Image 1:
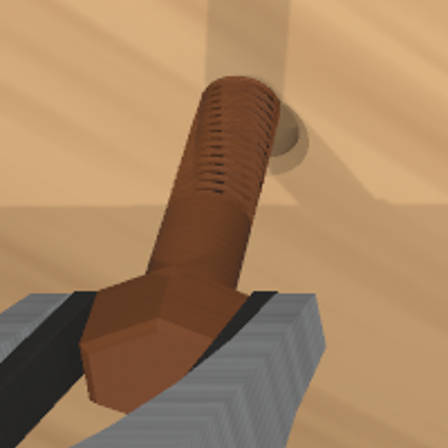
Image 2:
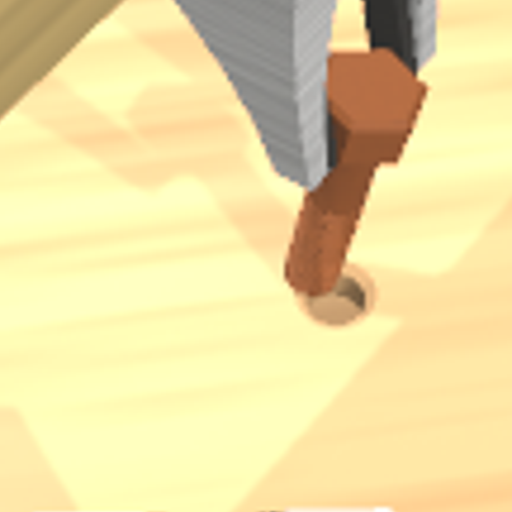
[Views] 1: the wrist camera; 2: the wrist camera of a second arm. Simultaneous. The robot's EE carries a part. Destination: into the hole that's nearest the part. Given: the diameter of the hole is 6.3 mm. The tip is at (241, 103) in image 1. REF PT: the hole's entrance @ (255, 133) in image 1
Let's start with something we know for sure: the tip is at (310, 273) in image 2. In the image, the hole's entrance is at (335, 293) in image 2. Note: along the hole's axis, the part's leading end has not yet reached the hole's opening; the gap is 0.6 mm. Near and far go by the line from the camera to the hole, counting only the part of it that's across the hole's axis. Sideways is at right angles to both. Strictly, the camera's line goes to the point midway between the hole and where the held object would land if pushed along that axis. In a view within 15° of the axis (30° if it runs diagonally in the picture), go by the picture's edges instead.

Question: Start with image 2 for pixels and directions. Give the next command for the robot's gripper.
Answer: Tilt the part's rear end 9 degrees left and 3 degrees towards the camera, pivoting on its tip. Move the part 2.7 mm right and 1.9 mm towards the camera. Then push it straight in.
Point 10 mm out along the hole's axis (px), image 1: (211, 206)
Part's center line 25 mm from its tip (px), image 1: (176, 332)
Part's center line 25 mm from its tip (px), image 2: (361, 117)
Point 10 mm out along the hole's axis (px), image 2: (339, 240)
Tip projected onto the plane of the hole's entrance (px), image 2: (310, 276)
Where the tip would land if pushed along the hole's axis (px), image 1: (244, 99)
